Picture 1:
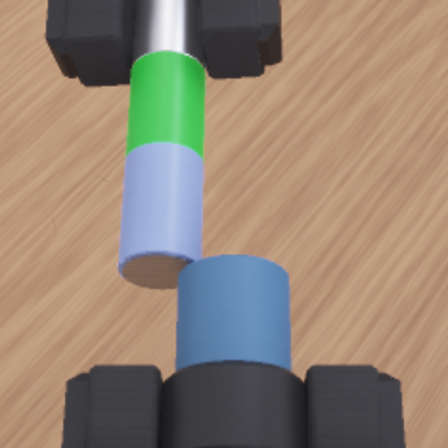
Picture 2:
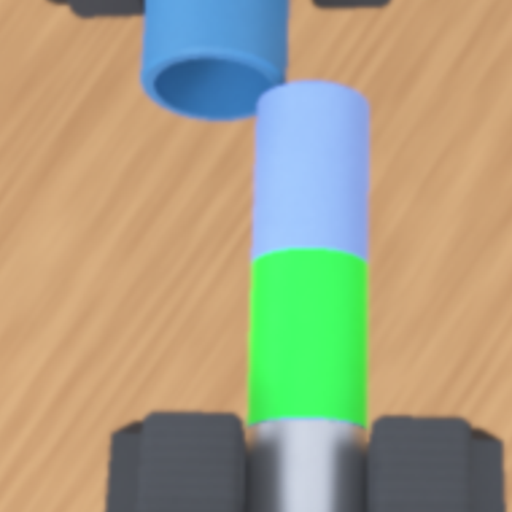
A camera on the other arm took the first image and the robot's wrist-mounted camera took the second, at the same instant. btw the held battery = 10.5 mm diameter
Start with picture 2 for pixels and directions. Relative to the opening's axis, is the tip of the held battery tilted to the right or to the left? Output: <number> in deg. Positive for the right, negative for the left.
0

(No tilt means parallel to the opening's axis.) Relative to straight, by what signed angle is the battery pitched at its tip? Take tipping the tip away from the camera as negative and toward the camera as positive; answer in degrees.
+3°

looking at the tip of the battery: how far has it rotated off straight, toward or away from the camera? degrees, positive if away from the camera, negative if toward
-3°
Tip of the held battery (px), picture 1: (159, 273)
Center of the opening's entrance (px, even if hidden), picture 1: (233, 276)
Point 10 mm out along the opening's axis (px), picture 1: (233, 205)
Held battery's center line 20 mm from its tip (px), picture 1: (165, 141)
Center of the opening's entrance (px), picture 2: (213, 88)
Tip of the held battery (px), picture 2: (313, 103)
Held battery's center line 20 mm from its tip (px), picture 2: (309, 306)
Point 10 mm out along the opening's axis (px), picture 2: (208, 185)
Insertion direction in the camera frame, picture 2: [0.02, -0.93, 0.36]
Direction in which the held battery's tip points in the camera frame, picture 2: [0.02, -0.95, 0.31]
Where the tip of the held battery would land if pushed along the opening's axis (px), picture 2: (313, 93)
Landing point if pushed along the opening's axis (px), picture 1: (159, 281)
